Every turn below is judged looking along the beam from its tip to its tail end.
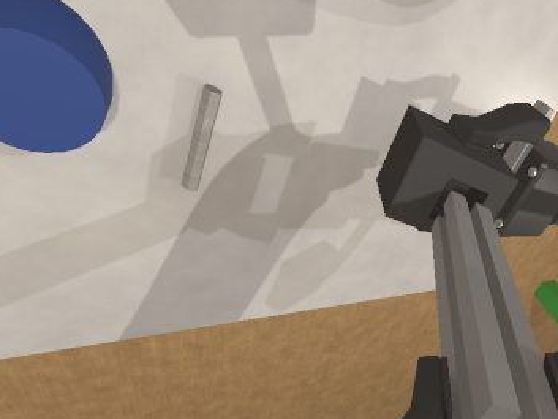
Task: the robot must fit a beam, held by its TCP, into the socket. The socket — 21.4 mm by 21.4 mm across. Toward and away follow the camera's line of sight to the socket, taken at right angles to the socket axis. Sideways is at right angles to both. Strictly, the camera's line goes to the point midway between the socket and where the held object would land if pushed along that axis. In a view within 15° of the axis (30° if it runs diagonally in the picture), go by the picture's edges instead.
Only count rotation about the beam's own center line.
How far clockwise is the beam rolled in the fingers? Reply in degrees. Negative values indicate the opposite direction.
-27.8
